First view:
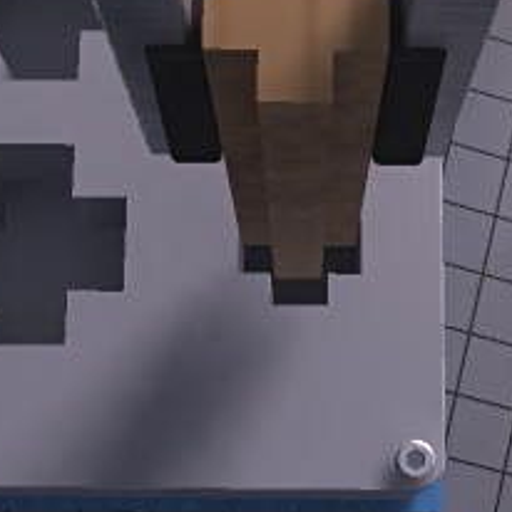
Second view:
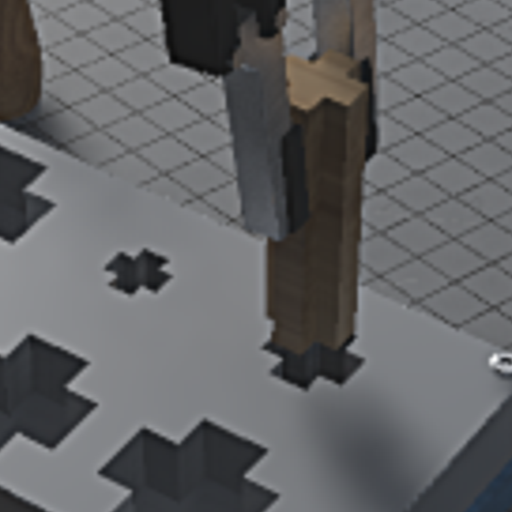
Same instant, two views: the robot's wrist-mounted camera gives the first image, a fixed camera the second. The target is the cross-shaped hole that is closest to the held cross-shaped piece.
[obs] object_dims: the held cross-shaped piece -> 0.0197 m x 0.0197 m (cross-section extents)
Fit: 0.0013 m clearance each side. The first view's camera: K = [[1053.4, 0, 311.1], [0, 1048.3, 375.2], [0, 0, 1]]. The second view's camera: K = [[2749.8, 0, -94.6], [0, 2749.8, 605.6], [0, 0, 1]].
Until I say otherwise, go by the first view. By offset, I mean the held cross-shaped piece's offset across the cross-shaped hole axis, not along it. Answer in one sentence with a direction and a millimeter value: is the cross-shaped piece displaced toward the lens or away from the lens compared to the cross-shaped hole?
It is displaced 1 mm away from the lens.
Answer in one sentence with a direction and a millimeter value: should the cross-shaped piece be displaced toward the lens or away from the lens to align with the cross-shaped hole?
It should be displaced 1 mm toward the lens.
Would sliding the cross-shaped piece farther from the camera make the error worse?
Yes
